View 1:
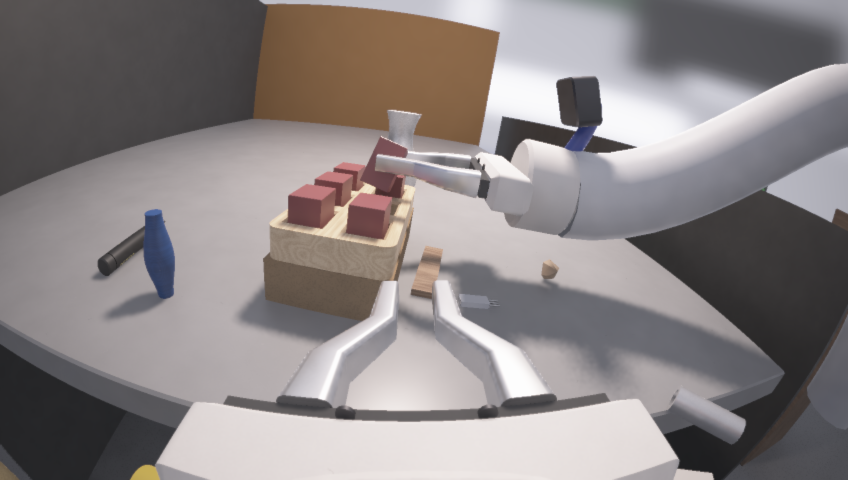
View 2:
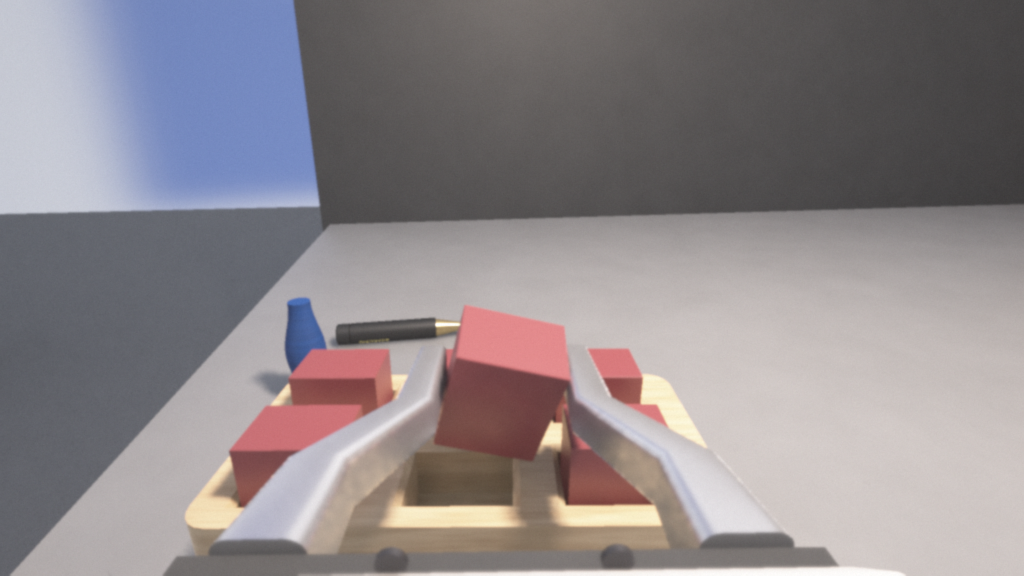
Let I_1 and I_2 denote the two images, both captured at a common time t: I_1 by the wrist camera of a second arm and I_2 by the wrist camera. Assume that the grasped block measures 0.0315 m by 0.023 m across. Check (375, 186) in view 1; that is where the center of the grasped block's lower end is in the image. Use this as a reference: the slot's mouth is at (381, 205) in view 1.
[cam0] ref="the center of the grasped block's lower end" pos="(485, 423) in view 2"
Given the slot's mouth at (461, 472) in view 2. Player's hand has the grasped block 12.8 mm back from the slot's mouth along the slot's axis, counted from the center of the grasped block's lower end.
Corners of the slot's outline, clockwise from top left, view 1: (369, 197), (399, 202), (393, 214), (361, 209)
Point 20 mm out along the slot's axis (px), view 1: (384, 181)
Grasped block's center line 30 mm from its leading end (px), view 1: (391, 153)
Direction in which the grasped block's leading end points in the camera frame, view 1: [-0.43, 0.90, 0.12]
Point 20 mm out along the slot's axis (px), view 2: (458, 419)
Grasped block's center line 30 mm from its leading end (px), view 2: (508, 359)
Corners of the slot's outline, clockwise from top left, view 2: (415, 447), (513, 446), (514, 501), (400, 501)
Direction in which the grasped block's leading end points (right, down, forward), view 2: [-0.25, 0.79, 0.56]
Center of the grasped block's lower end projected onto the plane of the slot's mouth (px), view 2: (486, 456)
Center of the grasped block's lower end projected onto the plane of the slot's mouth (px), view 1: (373, 201)

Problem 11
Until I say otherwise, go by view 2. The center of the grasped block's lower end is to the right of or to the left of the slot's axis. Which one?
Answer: Right

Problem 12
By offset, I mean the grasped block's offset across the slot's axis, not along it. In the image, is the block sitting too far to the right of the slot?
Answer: Yes

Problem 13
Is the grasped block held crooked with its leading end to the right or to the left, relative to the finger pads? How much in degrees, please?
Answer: Left, 14°

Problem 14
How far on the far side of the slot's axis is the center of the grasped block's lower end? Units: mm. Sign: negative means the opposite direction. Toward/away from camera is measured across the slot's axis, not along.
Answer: 7.1

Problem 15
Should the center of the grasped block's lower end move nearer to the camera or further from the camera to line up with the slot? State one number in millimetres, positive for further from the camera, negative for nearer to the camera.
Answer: -7.1

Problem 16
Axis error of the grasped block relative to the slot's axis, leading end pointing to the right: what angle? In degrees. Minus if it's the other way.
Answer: -13

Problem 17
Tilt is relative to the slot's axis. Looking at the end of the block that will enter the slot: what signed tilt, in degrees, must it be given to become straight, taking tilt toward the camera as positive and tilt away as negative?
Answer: 17°

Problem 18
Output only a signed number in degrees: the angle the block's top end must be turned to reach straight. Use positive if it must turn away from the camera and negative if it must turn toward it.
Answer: 17

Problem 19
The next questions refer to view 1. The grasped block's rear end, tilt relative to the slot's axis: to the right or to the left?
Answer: Right

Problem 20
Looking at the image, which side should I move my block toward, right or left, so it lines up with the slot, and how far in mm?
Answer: Right, 6.6 mm

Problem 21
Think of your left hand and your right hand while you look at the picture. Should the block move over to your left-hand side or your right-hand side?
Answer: It should move over to the right-hand side.

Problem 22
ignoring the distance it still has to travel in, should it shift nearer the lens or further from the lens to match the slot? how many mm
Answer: nearer the lens, 8.8 mm

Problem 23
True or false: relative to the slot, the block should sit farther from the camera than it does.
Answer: False
